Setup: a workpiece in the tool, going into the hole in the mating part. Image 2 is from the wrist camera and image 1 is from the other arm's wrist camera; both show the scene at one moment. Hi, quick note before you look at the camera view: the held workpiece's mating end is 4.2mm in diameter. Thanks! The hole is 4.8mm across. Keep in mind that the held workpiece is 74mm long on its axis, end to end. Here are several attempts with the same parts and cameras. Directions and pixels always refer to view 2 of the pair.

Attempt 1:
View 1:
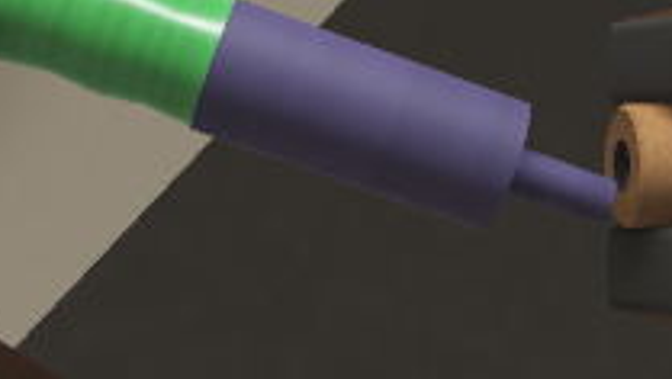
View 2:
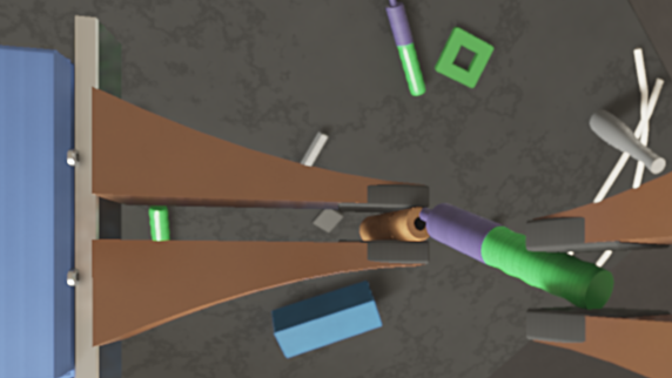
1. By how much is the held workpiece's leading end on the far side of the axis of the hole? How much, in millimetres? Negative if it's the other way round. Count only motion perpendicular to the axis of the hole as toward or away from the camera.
1.9
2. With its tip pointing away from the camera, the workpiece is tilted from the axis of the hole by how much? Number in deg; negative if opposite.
-0.7
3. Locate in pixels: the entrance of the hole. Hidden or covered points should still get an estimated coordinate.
[420, 223]

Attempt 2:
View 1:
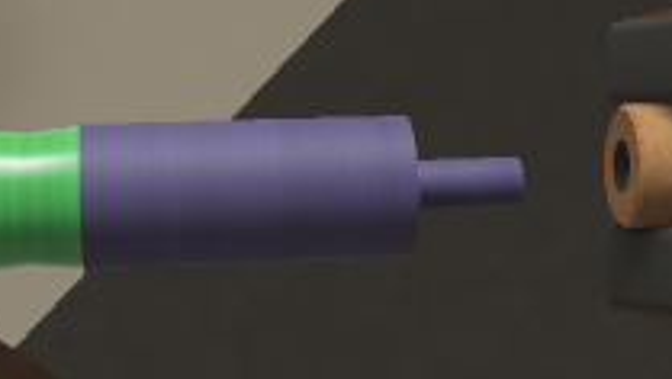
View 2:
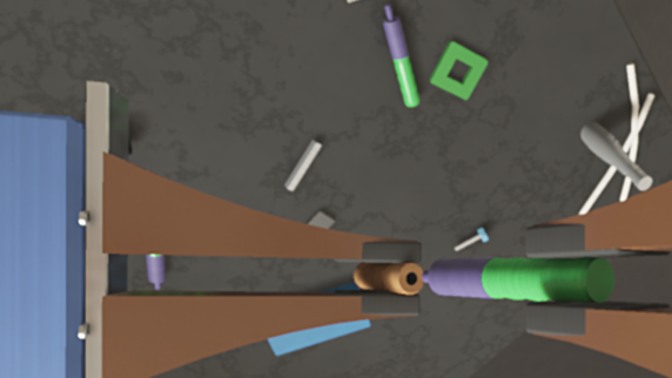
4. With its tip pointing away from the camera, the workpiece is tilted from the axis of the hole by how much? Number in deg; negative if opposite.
-0.4
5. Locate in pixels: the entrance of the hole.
[411, 278]
